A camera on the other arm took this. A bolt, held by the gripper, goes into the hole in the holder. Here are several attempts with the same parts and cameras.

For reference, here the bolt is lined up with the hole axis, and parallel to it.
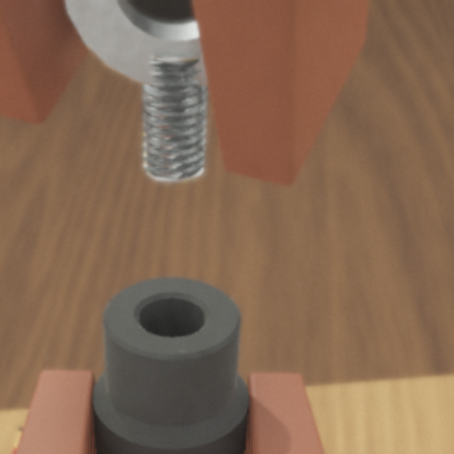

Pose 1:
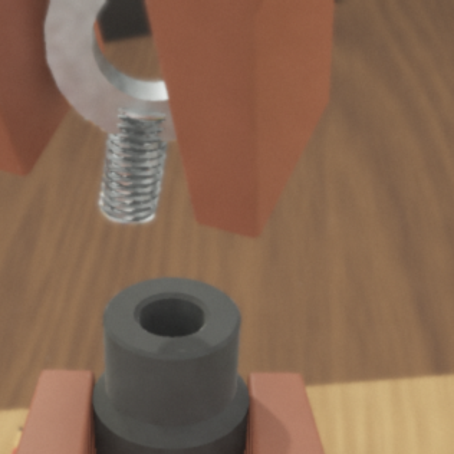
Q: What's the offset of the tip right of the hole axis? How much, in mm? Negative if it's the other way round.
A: -4.6

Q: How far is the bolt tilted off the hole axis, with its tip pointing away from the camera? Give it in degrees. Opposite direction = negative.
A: 2

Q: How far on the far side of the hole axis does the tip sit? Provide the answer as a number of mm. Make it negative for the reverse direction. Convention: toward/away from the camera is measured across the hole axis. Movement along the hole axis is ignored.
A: 3.7

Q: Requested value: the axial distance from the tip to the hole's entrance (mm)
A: 10.4

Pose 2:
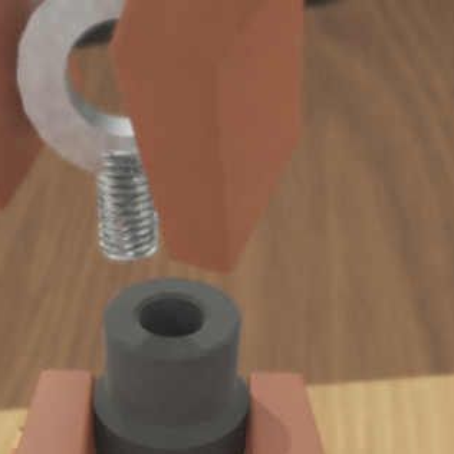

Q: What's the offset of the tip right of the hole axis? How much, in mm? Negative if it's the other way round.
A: -4.5

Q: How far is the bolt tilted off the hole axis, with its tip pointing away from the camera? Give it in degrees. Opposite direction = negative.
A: 0

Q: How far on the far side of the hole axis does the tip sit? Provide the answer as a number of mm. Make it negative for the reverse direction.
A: 1.4

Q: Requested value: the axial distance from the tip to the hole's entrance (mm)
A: 7.4

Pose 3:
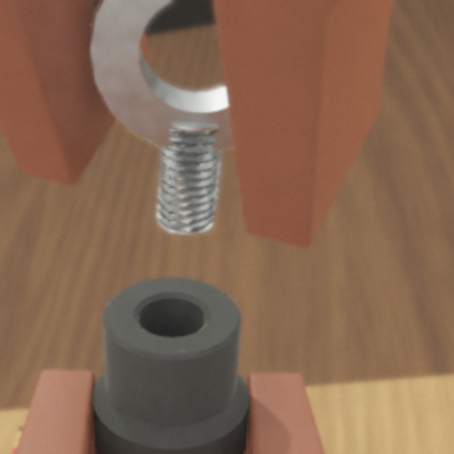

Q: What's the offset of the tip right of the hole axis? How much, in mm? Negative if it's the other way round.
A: 1.2

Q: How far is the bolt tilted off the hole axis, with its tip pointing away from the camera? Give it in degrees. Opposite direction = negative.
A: 4

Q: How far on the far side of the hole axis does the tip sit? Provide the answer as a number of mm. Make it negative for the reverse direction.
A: 2.3

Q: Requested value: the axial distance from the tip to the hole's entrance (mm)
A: 10.0

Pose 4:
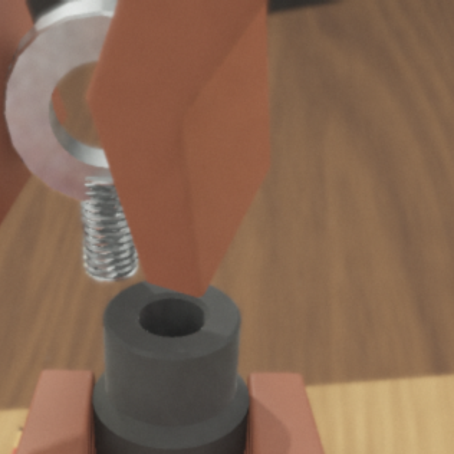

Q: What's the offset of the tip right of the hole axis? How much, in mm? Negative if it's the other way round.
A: -6.5

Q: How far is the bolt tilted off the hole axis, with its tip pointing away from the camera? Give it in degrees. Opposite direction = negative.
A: 0

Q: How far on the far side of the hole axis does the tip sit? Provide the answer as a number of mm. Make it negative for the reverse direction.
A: 6.3

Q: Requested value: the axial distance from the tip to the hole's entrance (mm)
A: 1.7

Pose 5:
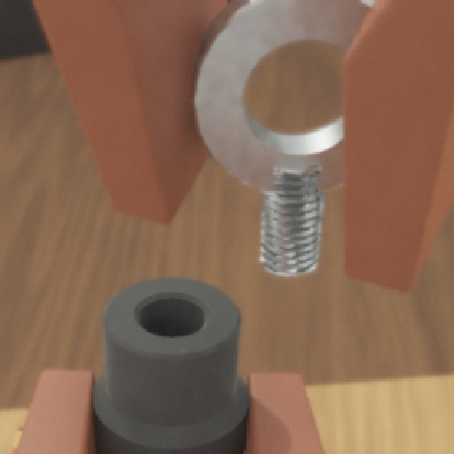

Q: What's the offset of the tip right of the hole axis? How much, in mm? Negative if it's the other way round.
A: 11.8

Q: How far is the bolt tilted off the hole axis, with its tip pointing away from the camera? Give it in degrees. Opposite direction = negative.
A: 1

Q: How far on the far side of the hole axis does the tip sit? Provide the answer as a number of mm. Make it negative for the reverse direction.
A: 1.4

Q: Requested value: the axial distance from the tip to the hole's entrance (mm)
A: 6.2

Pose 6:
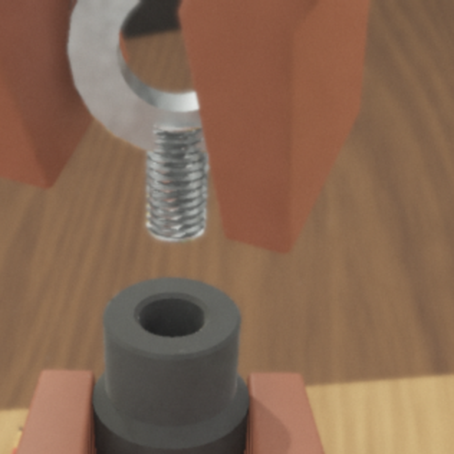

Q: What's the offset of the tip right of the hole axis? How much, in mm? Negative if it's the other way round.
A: 0.3

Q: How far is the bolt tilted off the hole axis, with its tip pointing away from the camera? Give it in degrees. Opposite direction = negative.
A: 0

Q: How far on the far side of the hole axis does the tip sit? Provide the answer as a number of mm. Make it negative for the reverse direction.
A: -0.2

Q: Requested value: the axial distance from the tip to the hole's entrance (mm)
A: 10.5

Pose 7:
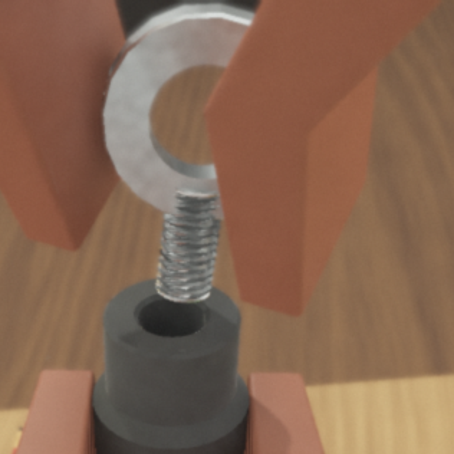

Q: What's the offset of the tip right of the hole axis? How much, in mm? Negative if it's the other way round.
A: 1.1

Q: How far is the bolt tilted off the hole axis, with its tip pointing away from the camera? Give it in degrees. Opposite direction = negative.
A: -7

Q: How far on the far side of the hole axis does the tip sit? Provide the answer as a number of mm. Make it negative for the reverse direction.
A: 0.9

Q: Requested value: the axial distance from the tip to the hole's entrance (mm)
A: 2.4
